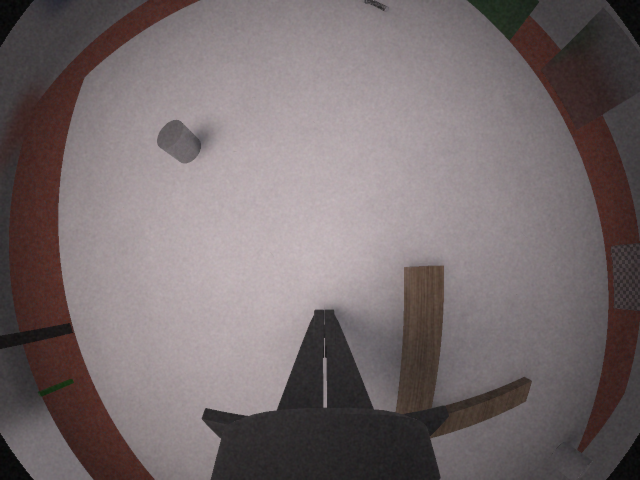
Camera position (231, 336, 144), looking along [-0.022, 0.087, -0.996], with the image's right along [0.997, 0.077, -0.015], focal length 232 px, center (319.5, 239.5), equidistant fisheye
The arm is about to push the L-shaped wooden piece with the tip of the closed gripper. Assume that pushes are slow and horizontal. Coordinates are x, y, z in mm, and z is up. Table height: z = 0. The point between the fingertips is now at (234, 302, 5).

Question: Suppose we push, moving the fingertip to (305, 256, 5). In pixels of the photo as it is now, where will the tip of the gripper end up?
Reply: (421, 380)

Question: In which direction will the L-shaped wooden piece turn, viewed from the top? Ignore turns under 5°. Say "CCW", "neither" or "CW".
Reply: neither
